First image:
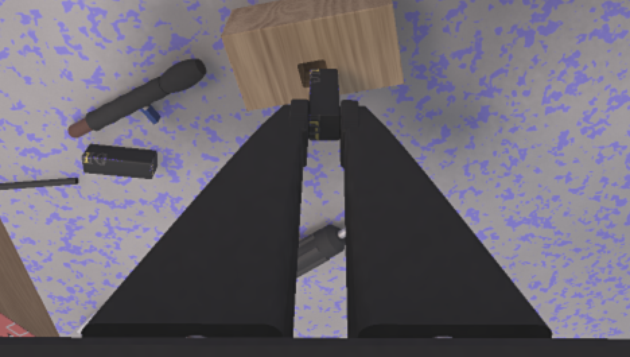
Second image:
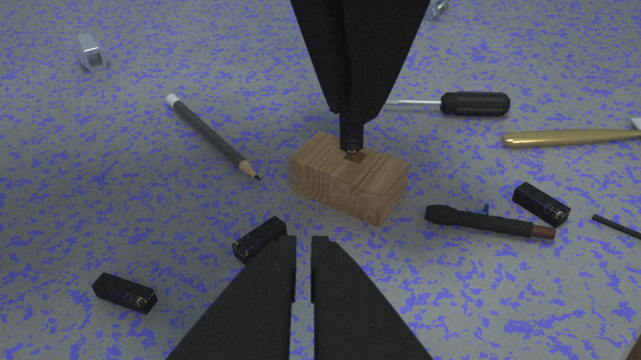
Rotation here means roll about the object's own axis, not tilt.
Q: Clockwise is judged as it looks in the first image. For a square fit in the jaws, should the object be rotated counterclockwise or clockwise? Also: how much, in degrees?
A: 0°
